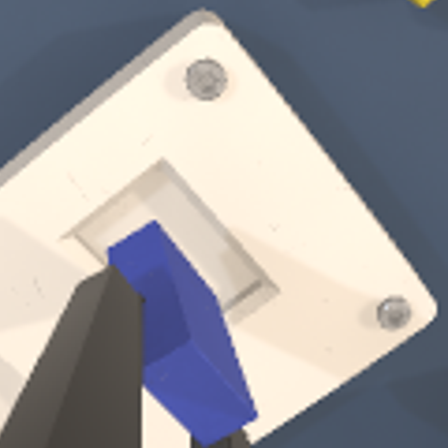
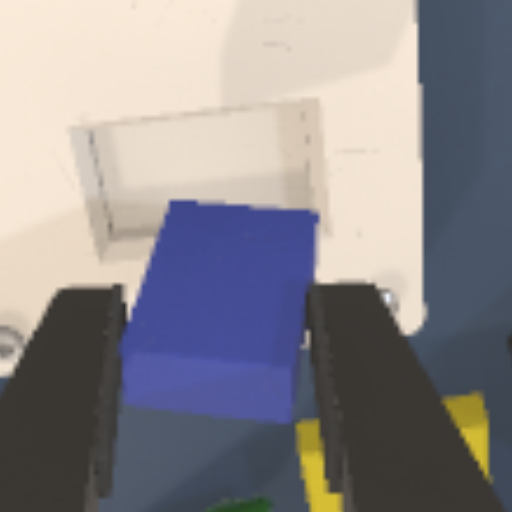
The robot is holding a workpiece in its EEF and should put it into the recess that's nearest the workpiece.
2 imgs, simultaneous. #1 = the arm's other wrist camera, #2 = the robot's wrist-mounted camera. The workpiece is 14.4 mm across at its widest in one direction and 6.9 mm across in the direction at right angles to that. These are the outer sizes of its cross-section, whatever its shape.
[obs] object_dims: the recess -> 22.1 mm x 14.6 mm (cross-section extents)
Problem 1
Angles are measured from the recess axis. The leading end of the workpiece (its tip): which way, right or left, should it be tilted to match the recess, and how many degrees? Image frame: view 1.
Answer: Right, 5°
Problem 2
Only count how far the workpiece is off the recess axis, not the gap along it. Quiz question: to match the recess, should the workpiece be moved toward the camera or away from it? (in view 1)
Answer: Away from it
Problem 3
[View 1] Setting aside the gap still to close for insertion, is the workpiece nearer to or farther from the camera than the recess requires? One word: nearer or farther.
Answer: nearer
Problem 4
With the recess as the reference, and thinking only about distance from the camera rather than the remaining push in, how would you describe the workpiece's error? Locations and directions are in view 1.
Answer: Closer to the camera than the target
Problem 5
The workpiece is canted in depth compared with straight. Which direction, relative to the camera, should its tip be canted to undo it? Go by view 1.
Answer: Away from the camera
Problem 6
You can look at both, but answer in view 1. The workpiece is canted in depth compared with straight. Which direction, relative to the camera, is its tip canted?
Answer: Toward the camera
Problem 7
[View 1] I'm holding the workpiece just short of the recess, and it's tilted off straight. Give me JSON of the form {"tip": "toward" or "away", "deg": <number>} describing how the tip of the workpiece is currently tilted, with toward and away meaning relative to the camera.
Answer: {"tip": "toward", "deg": 9}
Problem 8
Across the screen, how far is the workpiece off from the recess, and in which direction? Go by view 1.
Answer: 1.2 mm to the left
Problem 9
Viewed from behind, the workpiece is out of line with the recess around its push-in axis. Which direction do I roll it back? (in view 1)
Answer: Counterclockwise
